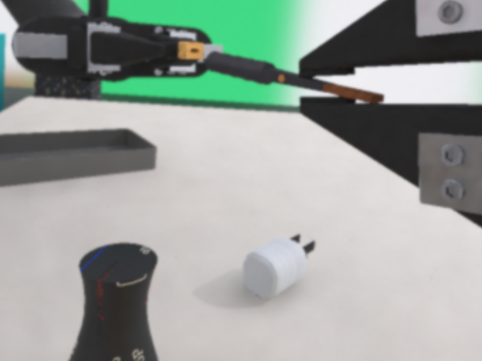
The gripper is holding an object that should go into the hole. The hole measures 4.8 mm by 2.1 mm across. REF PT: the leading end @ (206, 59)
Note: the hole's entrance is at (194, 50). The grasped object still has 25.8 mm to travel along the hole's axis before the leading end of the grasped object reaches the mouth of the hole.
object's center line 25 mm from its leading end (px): (247, 69)
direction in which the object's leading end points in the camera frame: [-0.72, -0.19, 0.66]
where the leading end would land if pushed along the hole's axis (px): (172, 58)

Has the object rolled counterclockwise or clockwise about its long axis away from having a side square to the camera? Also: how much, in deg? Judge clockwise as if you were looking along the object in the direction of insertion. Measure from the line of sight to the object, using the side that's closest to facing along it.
Can't tell exactly from this view: somewhere between 11 deg clockwise and 30 deg counterclockwise. I'd look again from closer, or from another side.

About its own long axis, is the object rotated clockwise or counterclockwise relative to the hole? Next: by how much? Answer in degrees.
Can't tell exactly from this view: somewhere between 30 deg clockwise and 10 deg counterclockwise. A closer look or another angle would help.

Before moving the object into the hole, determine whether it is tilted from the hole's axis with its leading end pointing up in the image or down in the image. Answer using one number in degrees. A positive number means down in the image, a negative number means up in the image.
-6

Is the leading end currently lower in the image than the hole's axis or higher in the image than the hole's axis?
lower

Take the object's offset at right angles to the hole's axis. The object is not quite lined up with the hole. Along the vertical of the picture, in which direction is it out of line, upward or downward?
Downward

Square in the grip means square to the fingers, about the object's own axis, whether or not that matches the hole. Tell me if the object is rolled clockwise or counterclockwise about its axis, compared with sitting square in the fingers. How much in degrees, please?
Hard to tell from this view: somewhere between 18 deg clockwise and 22 deg counterclockwise. I'd look again from closer, or from another side.

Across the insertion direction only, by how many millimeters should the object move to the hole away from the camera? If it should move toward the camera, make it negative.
+12.5 mm

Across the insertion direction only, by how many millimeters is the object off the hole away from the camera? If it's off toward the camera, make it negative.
-12.5 mm
